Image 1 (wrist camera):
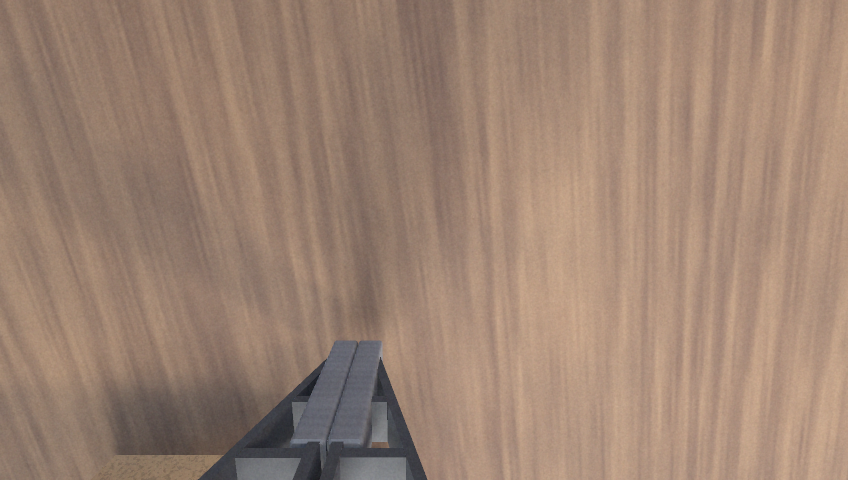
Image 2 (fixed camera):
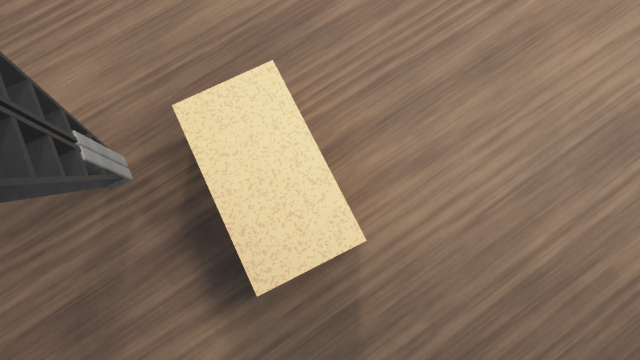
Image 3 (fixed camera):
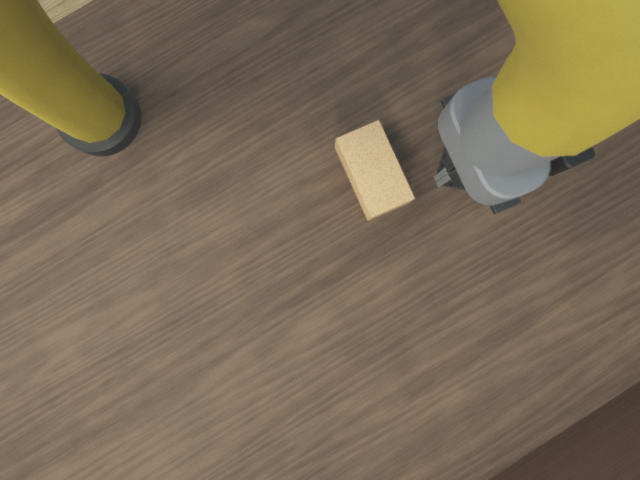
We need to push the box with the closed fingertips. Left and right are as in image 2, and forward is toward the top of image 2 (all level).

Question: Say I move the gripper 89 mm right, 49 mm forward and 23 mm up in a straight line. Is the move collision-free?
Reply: No
